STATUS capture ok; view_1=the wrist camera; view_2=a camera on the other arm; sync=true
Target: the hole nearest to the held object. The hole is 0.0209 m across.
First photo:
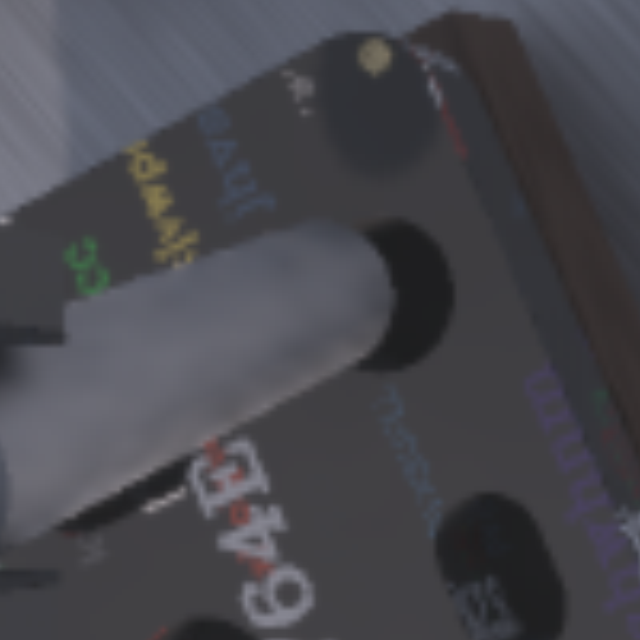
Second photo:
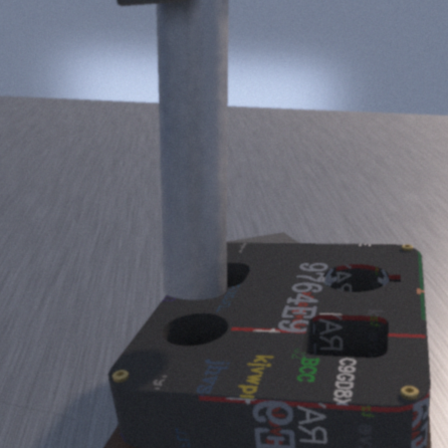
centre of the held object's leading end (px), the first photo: (323, 294)
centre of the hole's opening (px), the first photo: (379, 294)
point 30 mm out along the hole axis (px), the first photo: (288, 294)
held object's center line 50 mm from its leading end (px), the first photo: (139, 375)
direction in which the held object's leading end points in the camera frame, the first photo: [0.32, -0.24, 0.92]
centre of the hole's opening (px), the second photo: (195, 328)
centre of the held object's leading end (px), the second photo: (195, 289)
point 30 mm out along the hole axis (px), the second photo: (183, 239)
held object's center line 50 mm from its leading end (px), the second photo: (193, 117)
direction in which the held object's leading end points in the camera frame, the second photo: [-0.03, 0.95, 0.32]
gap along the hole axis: 14.2 mm
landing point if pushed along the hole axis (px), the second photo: (200, 330)
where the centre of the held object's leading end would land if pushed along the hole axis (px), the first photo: (364, 294)

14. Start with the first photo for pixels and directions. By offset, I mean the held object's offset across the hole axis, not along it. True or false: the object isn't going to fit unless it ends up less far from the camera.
True

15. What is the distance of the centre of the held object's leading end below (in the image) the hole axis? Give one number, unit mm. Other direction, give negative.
0.0

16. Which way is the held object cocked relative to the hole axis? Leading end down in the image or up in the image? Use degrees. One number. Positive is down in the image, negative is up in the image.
-10

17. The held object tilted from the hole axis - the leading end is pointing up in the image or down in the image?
up

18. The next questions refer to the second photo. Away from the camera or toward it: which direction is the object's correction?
Away from the camera.

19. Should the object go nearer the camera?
No
